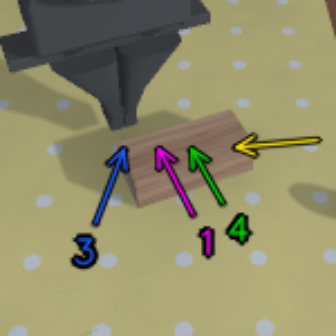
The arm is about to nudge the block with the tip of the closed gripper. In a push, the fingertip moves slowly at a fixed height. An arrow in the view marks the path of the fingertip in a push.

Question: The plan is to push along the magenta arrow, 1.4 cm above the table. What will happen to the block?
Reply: It slides, and turns clockwise by about 40° (seen from above).
